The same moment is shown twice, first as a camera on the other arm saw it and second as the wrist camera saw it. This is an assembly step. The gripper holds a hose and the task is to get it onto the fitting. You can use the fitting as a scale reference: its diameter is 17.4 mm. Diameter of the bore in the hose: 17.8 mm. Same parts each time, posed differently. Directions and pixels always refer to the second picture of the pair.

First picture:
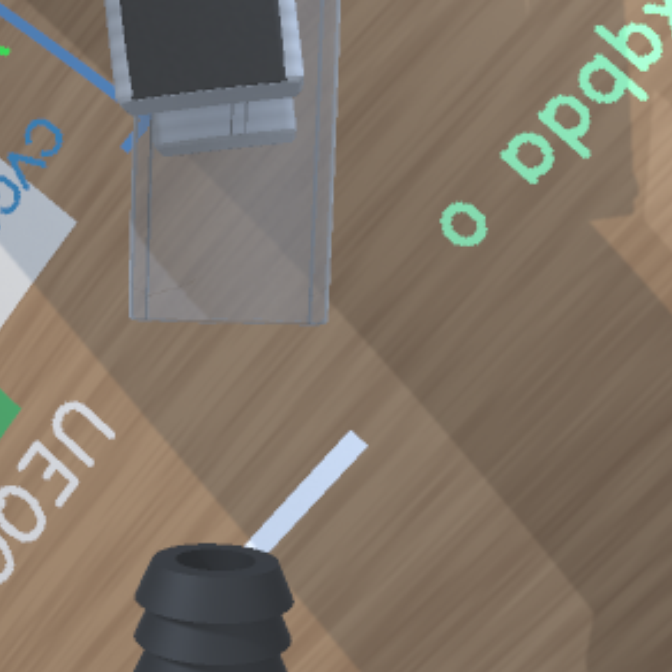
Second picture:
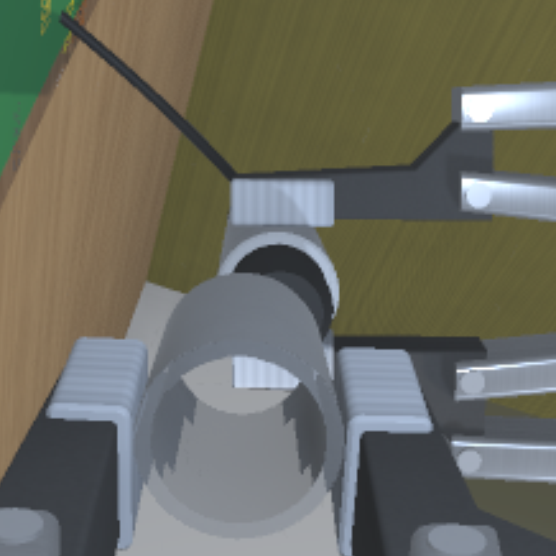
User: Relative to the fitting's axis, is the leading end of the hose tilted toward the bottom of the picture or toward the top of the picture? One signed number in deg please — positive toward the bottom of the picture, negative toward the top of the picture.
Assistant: -1
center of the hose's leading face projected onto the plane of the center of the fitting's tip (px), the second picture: x=242, y=313

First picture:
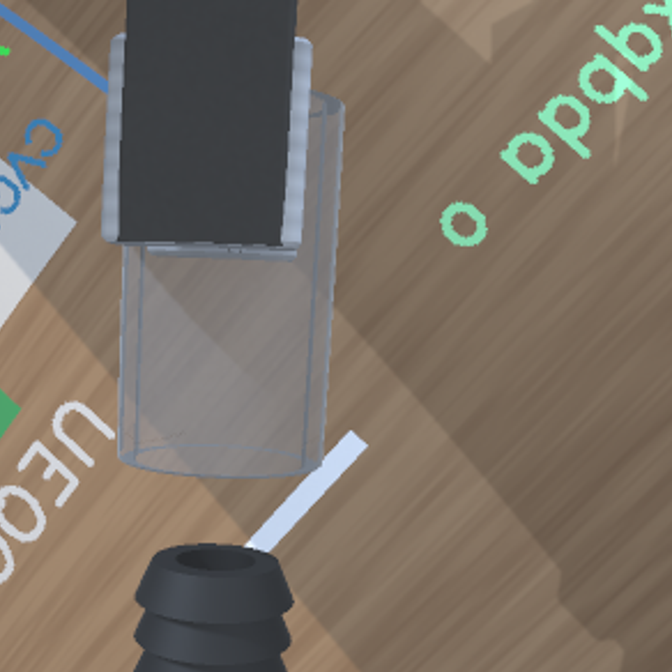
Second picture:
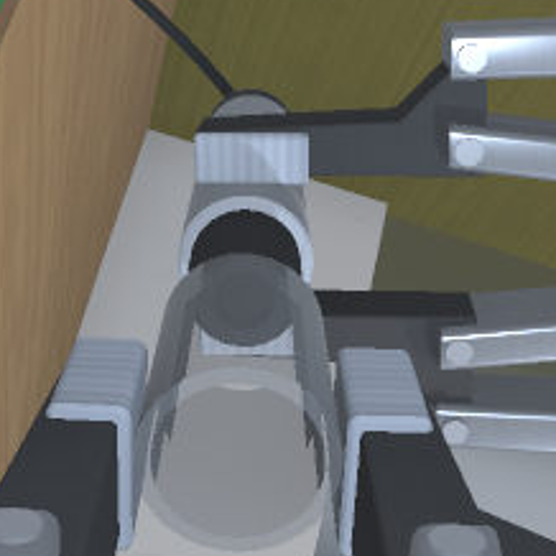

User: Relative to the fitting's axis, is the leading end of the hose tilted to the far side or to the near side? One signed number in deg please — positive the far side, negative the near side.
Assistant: 0
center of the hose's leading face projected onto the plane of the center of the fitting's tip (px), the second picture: x=243, y=301
